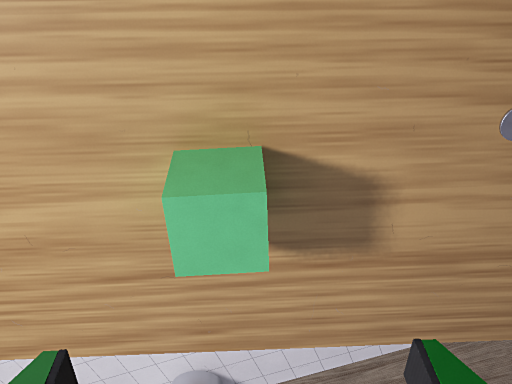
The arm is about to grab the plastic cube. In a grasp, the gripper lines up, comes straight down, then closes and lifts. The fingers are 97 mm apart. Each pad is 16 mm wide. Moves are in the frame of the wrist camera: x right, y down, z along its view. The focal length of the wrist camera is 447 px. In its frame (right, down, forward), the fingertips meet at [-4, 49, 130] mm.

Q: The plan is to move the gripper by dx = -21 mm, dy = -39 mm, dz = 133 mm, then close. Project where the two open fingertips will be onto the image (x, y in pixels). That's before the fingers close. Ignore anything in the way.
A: [131, 211] and [296, 207]

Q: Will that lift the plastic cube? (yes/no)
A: yes
